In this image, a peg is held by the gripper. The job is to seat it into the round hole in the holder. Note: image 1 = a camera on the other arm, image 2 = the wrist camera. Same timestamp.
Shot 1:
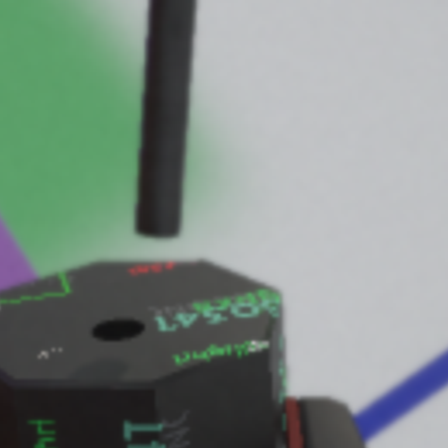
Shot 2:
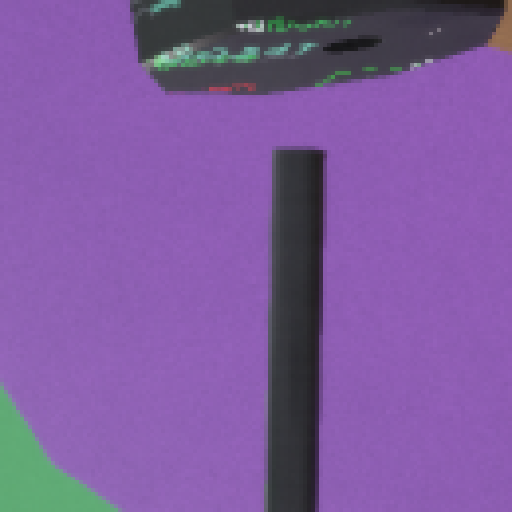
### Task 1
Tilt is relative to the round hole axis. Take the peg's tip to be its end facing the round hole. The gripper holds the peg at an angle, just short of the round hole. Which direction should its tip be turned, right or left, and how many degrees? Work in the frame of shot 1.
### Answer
Right, 9 degrees
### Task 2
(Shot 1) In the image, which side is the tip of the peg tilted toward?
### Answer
Left
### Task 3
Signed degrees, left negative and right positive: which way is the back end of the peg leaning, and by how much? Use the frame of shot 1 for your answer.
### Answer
+9°
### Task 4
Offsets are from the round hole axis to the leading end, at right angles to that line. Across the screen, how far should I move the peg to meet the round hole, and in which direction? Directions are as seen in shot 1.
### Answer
6.4 mm to the left
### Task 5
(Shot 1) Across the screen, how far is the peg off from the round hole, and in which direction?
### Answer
6.4 mm to the right
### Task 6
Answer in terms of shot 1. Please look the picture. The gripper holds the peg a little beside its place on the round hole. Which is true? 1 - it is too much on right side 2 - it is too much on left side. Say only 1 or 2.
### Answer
1
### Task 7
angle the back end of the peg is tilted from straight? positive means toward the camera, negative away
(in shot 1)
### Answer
-4°
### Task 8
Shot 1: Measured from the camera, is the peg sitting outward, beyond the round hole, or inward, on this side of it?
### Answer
Outward
